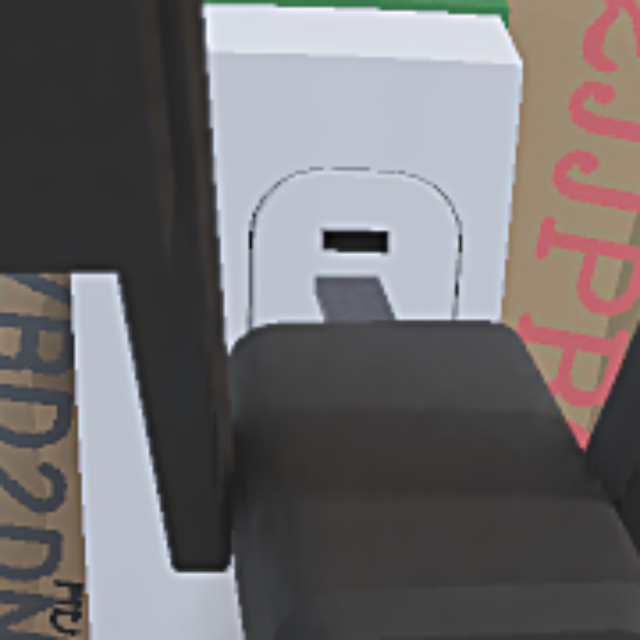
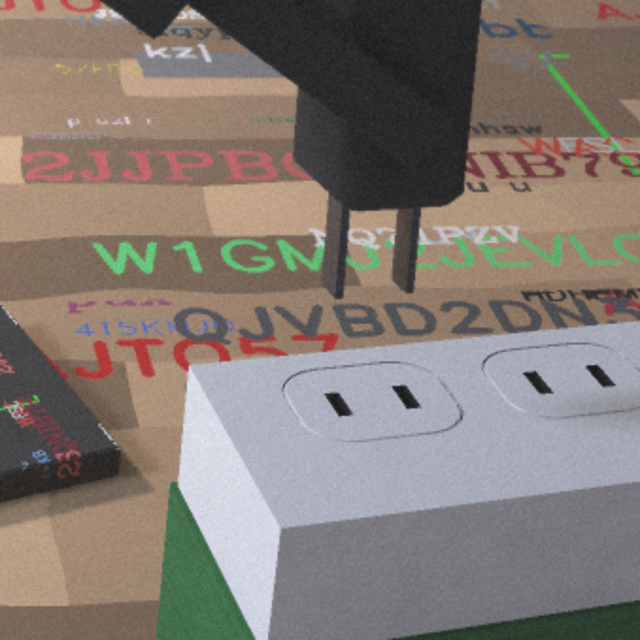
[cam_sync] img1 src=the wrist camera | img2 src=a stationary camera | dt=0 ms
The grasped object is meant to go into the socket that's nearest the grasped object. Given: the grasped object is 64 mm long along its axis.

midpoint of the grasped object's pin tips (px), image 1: [342, 338]
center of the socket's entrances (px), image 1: [353, 292]
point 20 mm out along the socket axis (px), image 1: [355, 364]
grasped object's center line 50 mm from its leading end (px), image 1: [435, 624]
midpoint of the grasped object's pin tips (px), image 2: [367, 290]
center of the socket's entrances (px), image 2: [372, 400]
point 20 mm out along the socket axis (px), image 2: [386, 300]
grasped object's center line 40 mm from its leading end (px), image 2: [386, 61]
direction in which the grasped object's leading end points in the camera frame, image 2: [-0.08, 0.95, 0.30]
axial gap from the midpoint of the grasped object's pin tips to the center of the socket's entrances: 23 mm
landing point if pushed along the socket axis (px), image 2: [352, 407]
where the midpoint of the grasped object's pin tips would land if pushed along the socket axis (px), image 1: [341, 256]

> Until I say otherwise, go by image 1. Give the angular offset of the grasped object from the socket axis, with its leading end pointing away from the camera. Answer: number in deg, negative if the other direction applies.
-1

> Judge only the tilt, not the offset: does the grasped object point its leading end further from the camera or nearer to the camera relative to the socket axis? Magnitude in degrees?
nearer, 1°

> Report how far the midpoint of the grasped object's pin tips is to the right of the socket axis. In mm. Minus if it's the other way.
-1

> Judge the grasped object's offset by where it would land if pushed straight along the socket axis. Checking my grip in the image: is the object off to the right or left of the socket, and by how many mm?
Left, 1 mm

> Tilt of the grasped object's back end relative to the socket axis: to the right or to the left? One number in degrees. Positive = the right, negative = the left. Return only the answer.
7

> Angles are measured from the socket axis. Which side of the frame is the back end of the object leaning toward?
Right

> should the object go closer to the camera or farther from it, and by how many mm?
farther from the camera, 5 mm

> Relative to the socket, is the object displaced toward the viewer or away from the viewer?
Toward the viewer

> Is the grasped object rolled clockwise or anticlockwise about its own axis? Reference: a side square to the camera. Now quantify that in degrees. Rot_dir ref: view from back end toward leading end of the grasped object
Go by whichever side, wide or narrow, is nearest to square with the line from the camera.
clockwise, 19°

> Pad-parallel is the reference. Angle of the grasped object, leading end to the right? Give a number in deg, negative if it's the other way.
-8
